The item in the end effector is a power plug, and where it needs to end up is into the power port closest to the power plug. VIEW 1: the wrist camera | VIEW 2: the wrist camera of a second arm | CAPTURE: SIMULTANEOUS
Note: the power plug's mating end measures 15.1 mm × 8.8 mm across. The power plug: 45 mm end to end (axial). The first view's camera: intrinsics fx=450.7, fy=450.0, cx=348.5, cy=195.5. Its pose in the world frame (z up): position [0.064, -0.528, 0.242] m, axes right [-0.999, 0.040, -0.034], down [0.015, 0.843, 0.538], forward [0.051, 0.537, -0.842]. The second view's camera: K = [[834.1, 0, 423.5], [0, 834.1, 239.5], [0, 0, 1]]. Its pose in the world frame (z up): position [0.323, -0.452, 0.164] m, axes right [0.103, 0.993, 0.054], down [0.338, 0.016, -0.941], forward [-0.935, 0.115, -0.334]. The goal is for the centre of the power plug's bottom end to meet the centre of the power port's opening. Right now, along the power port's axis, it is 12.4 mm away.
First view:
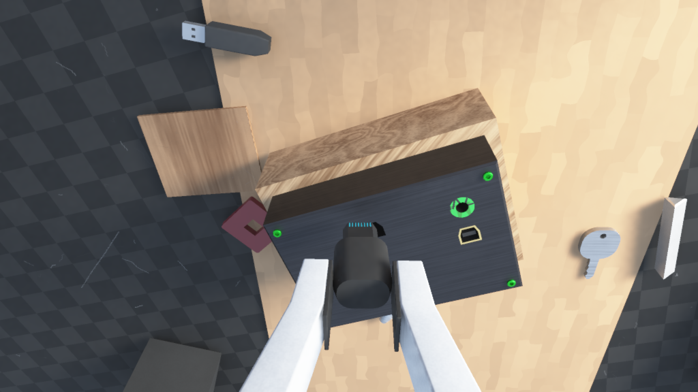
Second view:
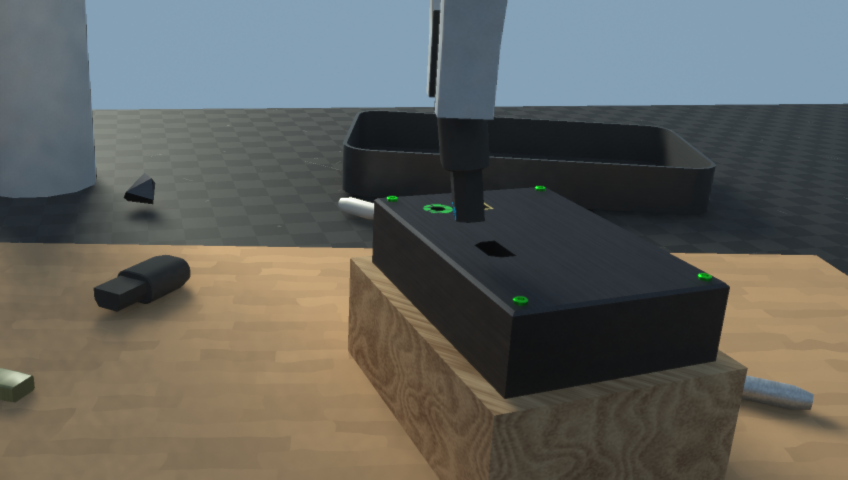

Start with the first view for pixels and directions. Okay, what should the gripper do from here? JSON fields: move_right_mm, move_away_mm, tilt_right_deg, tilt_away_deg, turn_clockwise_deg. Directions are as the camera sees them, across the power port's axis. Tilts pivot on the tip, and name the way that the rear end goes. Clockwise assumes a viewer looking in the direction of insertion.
{"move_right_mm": 3.7, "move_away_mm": 9.9, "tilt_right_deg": -2, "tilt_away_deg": 7, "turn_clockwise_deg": -19}
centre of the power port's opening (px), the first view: (367, 231)
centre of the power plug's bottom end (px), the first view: (359, 231)
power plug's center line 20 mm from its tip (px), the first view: (361, 255)
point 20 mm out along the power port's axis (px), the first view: (367, 259)
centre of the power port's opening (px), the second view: (493, 249)
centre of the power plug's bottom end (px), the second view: (468, 216)
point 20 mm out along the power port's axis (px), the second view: (498, 191)
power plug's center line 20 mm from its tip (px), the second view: (464, 155)
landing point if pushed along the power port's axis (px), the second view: (465, 252)
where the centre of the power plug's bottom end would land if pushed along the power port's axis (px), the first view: (360, 215)

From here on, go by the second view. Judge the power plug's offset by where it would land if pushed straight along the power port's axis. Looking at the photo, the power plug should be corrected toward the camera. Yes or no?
No

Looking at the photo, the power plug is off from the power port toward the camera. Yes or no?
Yes

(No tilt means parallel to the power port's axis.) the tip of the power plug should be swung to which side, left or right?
left

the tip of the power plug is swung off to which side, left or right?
right
